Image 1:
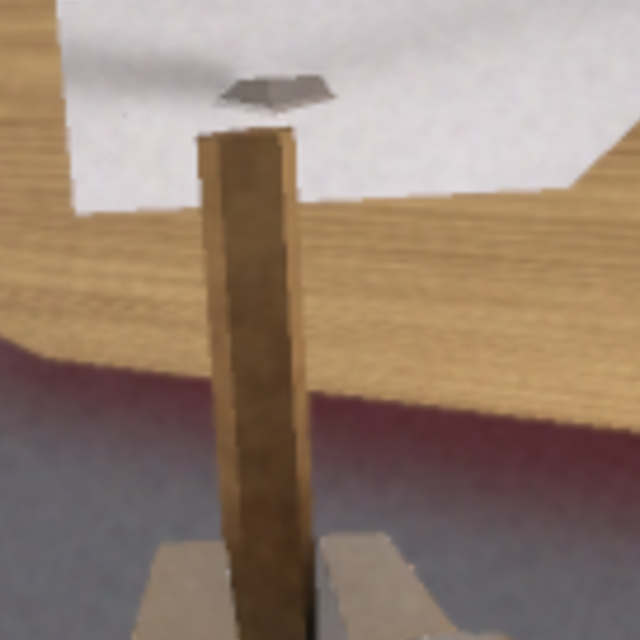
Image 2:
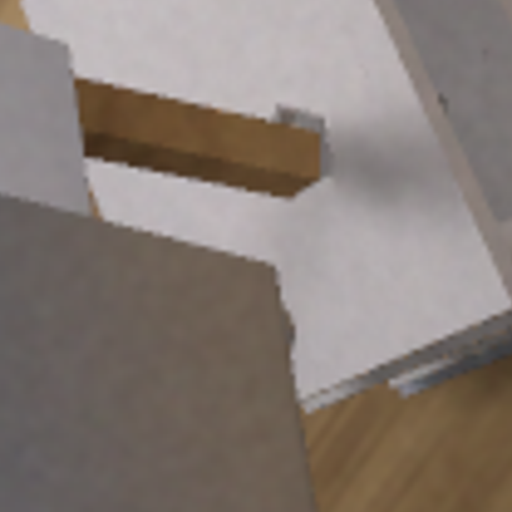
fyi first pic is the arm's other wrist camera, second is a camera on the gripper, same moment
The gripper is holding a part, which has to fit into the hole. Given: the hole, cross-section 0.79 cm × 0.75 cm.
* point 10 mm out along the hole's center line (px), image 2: (219, 163)

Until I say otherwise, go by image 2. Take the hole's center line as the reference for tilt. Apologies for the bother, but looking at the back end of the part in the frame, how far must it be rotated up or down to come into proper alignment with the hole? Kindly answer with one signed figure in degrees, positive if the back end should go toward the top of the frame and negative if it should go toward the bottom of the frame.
-18°

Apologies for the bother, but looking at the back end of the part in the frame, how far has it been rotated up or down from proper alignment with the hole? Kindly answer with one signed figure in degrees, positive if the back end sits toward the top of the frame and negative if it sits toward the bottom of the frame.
+18°
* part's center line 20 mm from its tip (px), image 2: (109, 119)
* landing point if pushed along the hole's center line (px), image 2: (322, 157)
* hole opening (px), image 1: (276, 95)

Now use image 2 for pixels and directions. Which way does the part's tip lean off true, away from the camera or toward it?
Toward
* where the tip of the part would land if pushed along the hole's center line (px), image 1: (244, 89)
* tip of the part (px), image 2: (300, 161)

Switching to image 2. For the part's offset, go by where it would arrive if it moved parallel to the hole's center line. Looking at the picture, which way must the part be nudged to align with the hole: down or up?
Up
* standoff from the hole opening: 2.8 mm
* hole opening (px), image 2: (297, 149)
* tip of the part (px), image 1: (246, 130)
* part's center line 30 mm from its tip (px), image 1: (269, 554)

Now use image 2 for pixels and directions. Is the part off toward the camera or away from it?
toward

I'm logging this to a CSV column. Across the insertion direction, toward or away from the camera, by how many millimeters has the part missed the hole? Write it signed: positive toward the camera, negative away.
2.7
